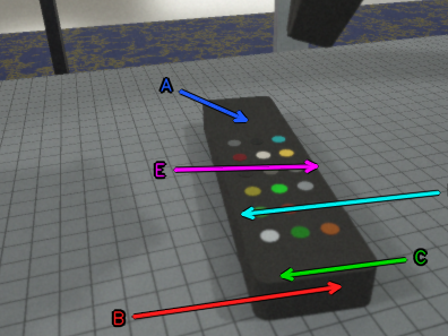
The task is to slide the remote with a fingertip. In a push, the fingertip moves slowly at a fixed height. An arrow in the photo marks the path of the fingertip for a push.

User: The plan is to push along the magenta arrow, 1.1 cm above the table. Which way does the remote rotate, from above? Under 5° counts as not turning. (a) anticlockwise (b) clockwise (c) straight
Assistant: b
